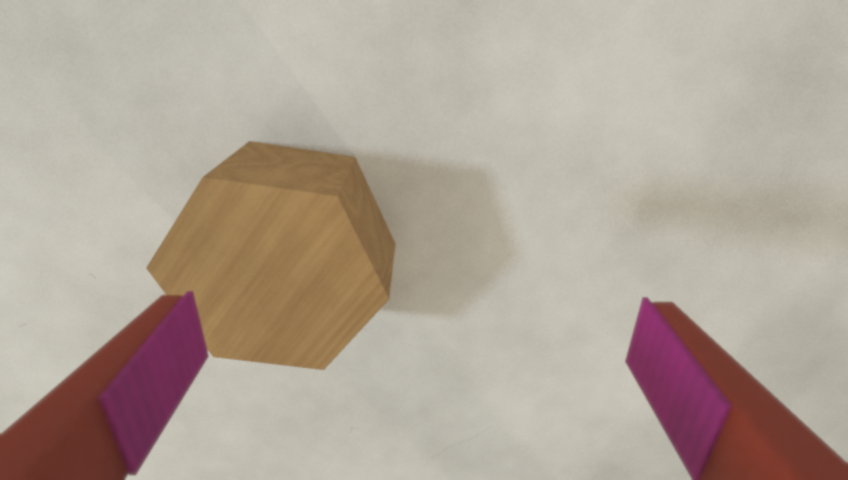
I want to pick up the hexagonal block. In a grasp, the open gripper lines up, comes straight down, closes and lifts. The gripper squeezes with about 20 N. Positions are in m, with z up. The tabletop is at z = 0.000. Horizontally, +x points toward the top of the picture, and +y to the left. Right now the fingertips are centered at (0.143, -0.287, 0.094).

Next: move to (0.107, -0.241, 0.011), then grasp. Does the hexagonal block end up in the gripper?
Yes.

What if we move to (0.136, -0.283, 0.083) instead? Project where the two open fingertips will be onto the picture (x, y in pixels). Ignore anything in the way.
(208, 323) and (585, 328)

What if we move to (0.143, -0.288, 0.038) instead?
(283, 210) and (559, 214)

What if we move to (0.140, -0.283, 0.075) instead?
(221, 287) and (580, 292)
